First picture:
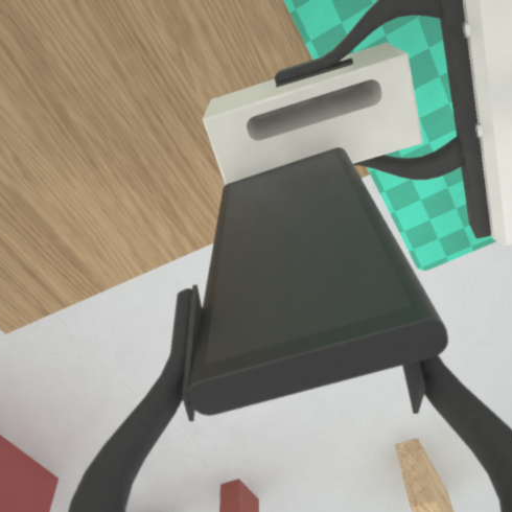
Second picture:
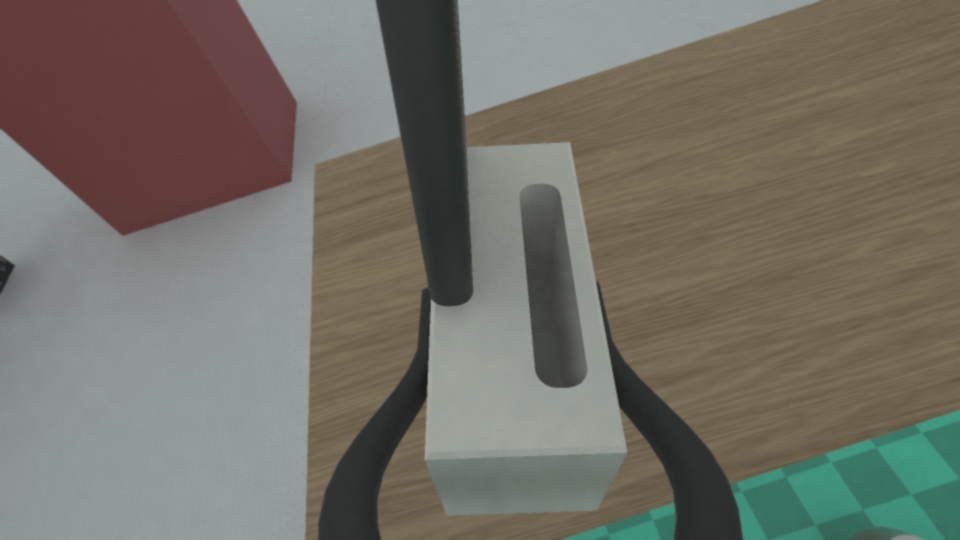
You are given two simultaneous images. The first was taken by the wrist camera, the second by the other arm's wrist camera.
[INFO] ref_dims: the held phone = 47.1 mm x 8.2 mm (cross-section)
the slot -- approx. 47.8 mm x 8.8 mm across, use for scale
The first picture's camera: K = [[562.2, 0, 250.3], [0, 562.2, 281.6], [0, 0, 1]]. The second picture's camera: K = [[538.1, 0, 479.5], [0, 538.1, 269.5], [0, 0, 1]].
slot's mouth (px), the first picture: [313, 110]
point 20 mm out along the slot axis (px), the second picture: [556, 197]

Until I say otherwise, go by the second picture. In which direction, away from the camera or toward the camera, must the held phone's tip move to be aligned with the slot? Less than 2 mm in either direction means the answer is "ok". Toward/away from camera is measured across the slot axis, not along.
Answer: toward

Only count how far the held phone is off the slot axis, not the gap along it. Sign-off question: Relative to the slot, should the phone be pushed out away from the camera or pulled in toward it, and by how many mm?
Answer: In toward the camera, 15.5 mm
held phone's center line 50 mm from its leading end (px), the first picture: [292, 226]

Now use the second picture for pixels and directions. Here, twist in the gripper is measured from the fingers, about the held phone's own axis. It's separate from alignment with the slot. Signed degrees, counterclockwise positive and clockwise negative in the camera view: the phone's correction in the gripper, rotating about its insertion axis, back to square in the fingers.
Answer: -15°

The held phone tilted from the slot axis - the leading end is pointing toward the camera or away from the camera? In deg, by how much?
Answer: away, 1°

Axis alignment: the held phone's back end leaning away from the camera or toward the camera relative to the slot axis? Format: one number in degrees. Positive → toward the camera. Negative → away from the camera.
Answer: 1
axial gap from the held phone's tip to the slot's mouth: 1.3 mm
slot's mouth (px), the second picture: [549, 271]
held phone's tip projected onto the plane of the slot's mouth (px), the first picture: [284, 175]
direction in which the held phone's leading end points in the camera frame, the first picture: [0.01, -0.46, 0.89]
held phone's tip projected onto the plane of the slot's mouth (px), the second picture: [450, 215]
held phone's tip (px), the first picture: [284, 176]
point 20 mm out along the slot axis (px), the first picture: [318, 124]
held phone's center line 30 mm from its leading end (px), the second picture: [436, 85]

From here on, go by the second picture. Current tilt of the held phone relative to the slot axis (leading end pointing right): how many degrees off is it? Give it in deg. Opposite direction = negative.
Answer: -1

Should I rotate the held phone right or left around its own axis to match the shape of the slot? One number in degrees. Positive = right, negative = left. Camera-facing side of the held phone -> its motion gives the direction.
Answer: -1
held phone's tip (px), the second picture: [449, 210]

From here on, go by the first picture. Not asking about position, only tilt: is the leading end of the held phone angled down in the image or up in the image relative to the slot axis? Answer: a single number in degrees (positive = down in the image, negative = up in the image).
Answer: 1
